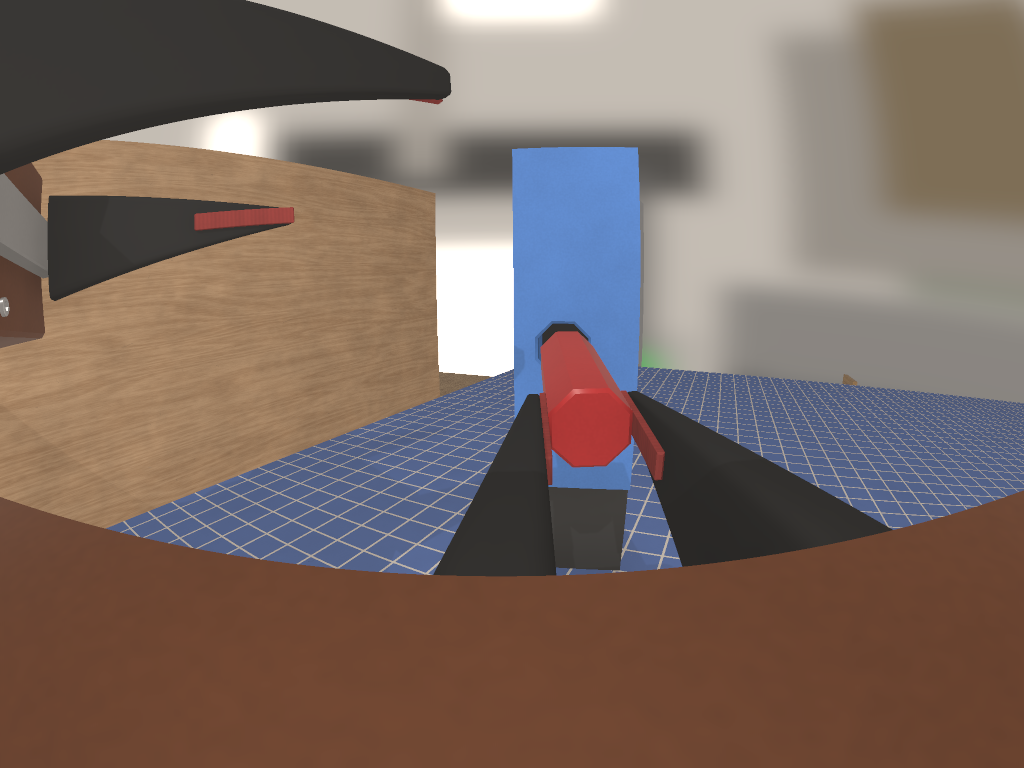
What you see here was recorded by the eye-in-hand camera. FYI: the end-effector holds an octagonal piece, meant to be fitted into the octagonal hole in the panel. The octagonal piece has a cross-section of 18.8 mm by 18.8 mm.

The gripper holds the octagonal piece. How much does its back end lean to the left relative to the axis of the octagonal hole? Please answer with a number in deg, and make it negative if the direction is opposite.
-8
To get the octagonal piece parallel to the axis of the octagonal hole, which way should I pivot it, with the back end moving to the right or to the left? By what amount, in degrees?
left, 8 deg
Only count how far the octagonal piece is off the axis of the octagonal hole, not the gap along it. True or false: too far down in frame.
True
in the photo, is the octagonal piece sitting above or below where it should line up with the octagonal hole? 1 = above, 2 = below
2
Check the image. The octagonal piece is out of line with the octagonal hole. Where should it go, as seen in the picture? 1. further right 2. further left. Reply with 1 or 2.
2
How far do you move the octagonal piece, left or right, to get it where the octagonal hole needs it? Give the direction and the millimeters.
1.8 mm left
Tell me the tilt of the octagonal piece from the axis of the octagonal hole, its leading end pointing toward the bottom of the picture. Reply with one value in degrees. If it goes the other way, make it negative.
-5
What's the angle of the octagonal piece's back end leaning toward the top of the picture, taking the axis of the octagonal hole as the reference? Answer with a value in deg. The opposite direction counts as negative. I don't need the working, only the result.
-5
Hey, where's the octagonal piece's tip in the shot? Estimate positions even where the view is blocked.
(566, 356)
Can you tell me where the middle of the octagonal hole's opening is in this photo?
(563, 349)
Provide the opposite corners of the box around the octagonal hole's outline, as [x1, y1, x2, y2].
[537, 323, 588, 374]
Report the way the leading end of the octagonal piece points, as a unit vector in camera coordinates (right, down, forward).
[0.04, -0.29, 0.96]
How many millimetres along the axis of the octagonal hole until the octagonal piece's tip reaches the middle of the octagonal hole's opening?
Unclear when looking along the axis: probably 2 to 21 mm. A side view would settle it.
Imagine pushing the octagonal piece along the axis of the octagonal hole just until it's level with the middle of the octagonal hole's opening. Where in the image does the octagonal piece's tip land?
(567, 353)
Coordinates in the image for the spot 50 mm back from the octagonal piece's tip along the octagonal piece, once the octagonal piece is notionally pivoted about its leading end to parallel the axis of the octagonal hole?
(556, 386)
